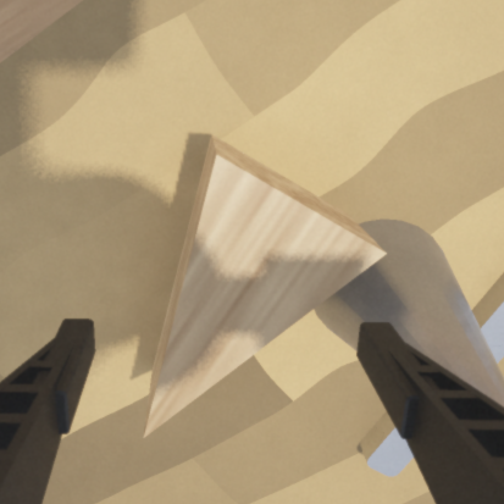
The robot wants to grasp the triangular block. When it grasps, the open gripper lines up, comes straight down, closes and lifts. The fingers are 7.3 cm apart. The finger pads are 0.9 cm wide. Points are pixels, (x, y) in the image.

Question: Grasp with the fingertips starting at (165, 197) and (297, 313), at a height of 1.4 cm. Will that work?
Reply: Yes.
